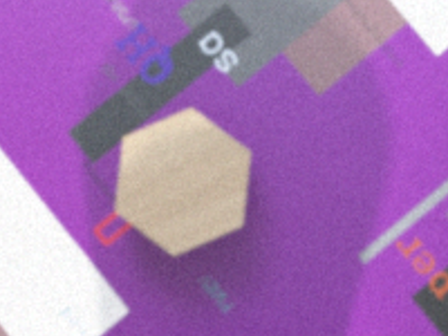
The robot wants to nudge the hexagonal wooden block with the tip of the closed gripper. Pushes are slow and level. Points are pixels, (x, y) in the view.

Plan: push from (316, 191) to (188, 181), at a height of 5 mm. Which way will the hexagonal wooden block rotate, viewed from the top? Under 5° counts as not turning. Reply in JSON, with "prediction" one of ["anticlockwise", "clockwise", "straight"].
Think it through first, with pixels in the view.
In the view, it goes mostly left.
The center of mass is at (184, 180).
The push's line passes through the center of mass.
Pushing left, through the center of mass, slides it with almost no turn.
Answer: {"prediction": "straight"}
